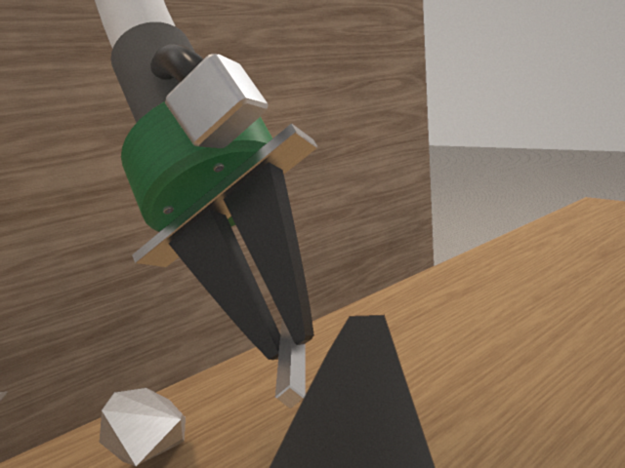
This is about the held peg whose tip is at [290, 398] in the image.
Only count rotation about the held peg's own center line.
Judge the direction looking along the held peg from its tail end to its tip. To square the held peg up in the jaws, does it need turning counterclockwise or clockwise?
Counterclockwise
